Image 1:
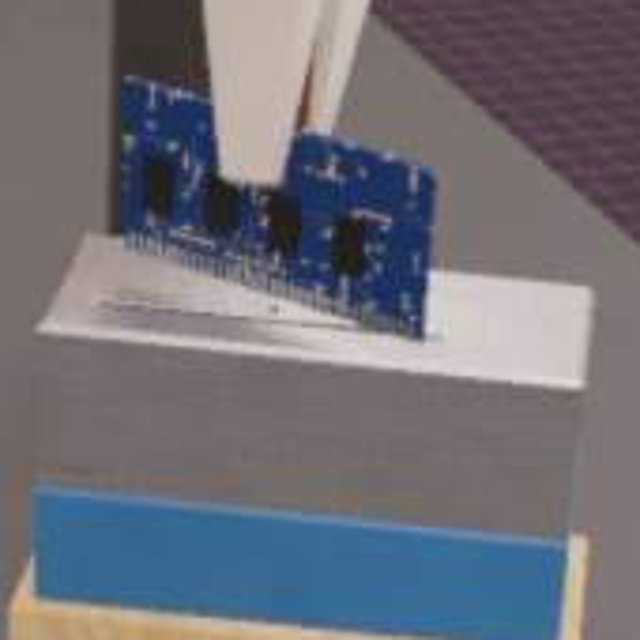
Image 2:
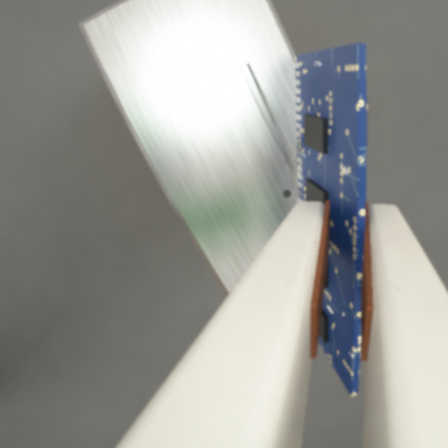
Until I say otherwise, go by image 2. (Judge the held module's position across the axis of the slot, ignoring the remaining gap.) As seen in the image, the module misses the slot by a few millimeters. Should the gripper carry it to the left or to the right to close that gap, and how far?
To the right, 1 mm

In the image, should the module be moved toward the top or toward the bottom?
Top

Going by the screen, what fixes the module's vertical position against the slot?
Bring it higher

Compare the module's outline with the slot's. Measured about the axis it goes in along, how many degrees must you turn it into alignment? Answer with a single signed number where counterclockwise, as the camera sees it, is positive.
+23 degrees

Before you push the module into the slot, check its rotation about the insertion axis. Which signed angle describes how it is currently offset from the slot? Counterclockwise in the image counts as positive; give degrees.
-23°

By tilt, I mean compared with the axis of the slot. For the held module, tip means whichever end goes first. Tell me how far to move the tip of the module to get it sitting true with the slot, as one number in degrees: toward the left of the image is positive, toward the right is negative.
-3°

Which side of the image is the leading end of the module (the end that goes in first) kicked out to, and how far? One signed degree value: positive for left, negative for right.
3°

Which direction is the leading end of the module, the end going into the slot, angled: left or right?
left
